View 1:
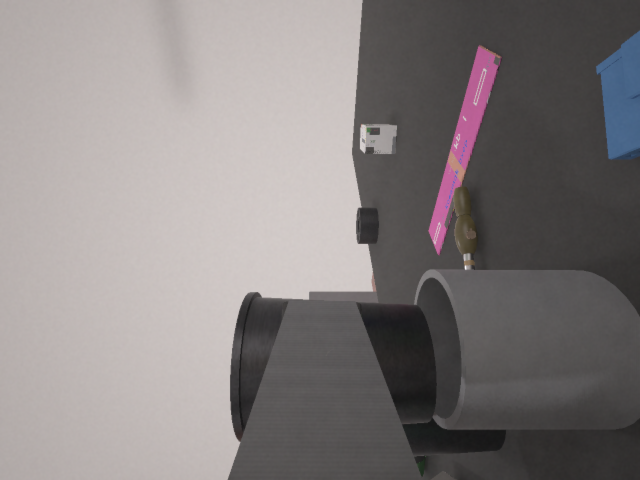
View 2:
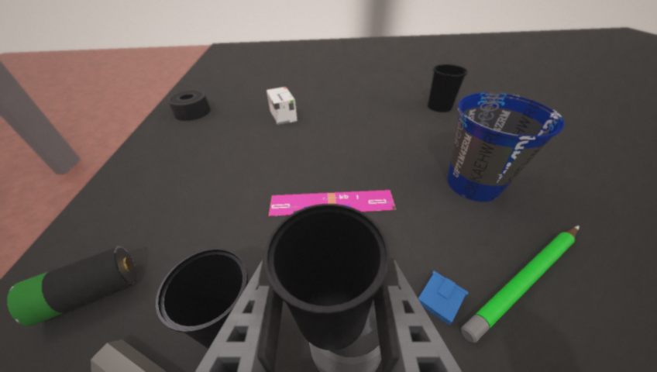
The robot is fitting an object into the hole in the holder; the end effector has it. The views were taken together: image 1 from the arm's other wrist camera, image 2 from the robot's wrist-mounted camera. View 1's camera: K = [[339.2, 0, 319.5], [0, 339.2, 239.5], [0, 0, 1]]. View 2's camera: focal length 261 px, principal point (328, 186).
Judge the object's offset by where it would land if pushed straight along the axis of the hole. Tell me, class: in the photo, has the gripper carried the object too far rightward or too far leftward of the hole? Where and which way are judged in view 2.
It has carried it too far leftward.
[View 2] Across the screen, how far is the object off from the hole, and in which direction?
7.7 mm to the left
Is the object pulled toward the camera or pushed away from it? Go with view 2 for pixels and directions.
pulled
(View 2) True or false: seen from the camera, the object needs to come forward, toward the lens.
False
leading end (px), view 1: (418, 360)
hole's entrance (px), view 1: (433, 344)
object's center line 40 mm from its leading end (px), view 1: (277, 361)
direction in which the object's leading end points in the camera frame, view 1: [1.00, -0.01, -0.01]
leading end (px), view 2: (331, 310)
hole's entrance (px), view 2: (348, 311)
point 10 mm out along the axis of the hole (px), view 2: (349, 301)
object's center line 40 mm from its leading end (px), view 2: (327, 262)
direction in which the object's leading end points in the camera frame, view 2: [0.04, 0.73, 0.68]
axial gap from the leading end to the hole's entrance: 0.0026 m
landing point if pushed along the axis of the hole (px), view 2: (331, 313)
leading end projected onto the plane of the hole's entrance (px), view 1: (427, 360)
